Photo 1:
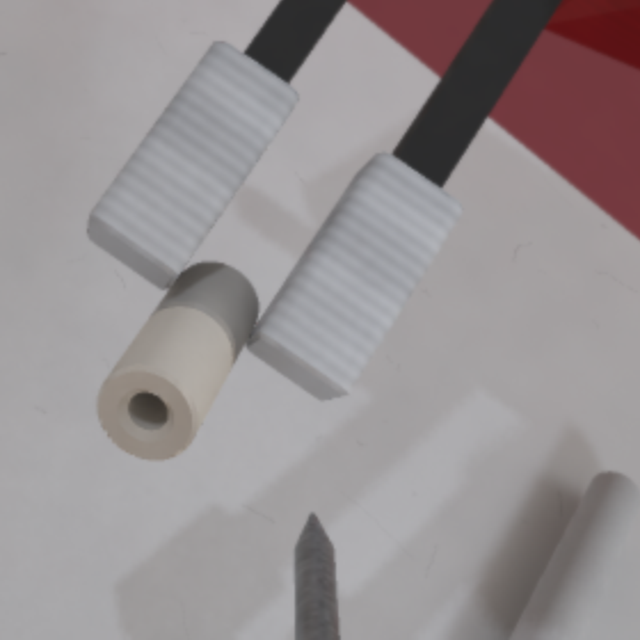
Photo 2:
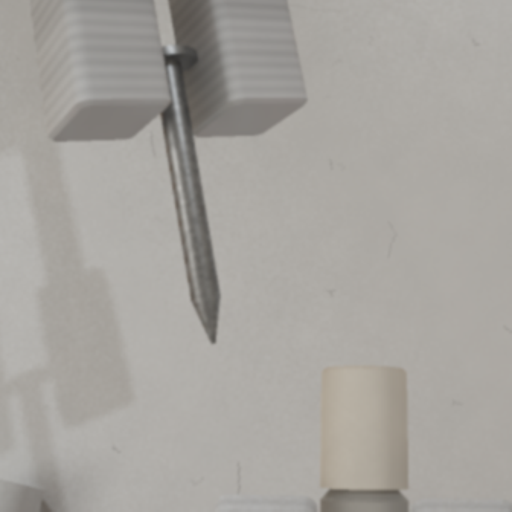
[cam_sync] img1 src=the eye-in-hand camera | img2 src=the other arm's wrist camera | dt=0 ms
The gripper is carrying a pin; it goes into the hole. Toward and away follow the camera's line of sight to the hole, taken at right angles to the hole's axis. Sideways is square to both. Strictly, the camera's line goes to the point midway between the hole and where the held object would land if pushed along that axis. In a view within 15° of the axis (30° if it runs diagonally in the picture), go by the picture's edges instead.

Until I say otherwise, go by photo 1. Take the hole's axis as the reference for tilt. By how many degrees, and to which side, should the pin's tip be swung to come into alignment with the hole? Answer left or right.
12.5 degrees, right
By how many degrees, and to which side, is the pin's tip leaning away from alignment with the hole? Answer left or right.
12.5 degrees, left
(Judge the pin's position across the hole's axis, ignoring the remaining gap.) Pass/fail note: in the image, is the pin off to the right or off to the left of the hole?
Off to the right
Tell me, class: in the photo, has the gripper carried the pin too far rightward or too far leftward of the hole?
It has carried it too far rightward.
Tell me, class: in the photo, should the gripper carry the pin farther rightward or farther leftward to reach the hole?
It should carry it farther leftward.
